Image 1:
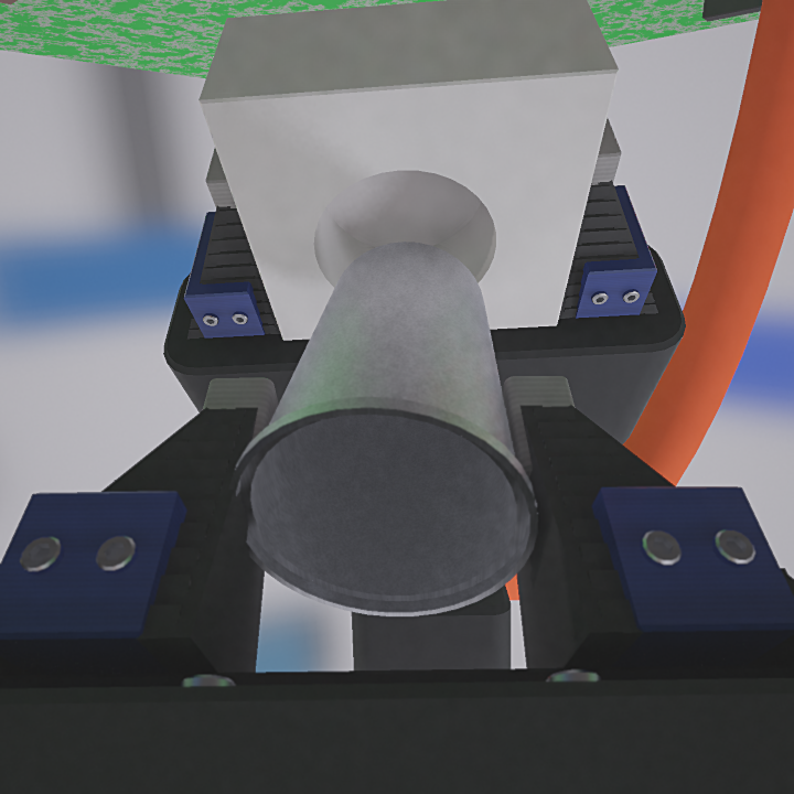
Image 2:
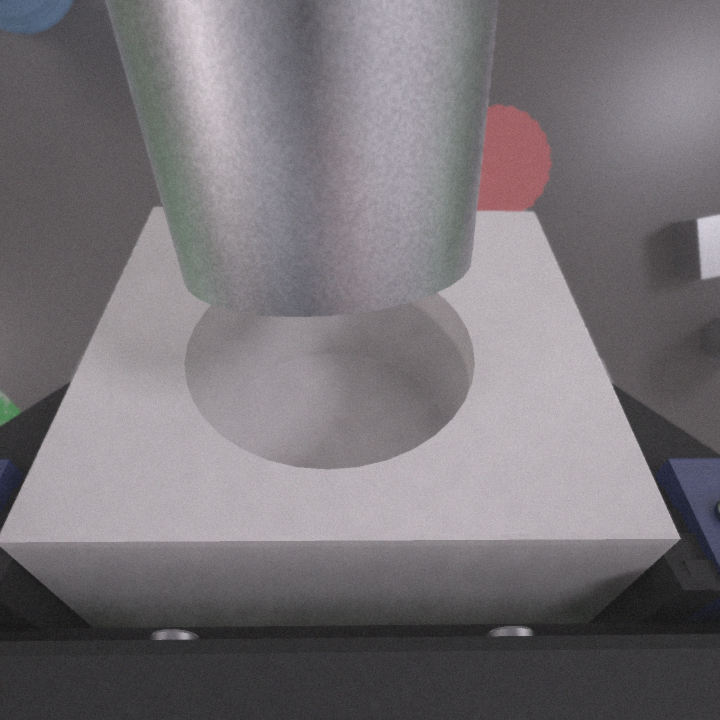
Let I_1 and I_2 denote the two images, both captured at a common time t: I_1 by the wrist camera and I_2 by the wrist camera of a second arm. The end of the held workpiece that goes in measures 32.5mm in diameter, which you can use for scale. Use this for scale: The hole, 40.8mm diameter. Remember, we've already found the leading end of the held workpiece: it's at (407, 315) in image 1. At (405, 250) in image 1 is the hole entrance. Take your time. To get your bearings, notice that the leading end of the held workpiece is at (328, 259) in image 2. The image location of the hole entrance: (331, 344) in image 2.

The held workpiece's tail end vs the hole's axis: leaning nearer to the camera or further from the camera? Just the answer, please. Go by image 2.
Further

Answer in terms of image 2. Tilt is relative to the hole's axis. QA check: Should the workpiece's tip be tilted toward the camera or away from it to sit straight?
The tip should be tilted 19° away from the camera.

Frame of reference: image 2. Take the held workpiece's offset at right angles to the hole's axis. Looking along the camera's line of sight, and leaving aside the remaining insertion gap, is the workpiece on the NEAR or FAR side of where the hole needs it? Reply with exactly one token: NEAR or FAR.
NEAR

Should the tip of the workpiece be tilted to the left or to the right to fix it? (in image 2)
The tip should be tilted to the left.

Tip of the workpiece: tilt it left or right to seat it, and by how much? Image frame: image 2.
Left by 3°
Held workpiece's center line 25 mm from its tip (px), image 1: (399, 383)
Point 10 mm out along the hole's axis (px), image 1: (406, 282)
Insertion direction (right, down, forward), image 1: [-0.01, -0.82, 0.57]
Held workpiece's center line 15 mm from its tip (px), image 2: (316, 117)
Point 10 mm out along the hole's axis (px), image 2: (330, 290)
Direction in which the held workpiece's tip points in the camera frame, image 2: [0.05, 0.88, 0.48]
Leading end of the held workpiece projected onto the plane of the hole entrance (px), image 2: (331, 358)
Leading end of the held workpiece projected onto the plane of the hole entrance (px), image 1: (405, 260)
